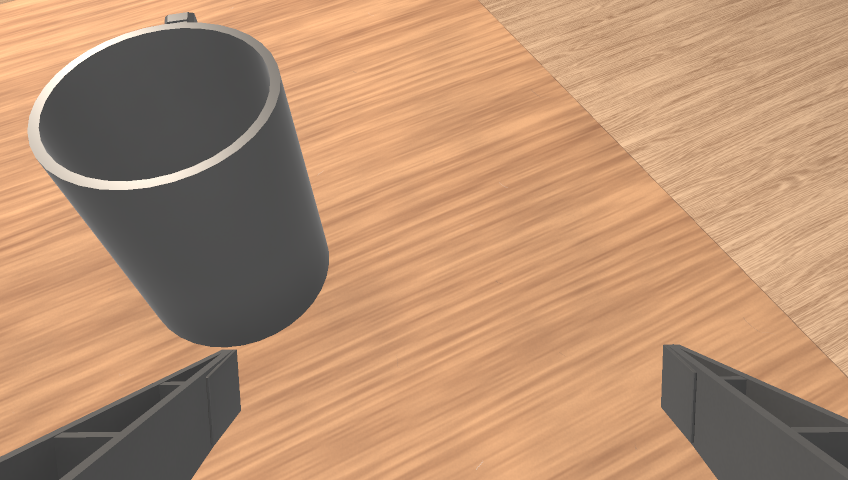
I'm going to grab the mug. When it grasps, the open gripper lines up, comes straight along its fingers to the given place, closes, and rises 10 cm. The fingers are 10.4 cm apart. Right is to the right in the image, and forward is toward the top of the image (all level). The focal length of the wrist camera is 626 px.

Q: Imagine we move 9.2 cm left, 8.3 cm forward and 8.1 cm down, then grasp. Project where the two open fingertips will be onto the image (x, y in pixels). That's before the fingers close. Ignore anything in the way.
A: (114, 281) and (352, 277)

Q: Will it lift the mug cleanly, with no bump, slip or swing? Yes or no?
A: Yes
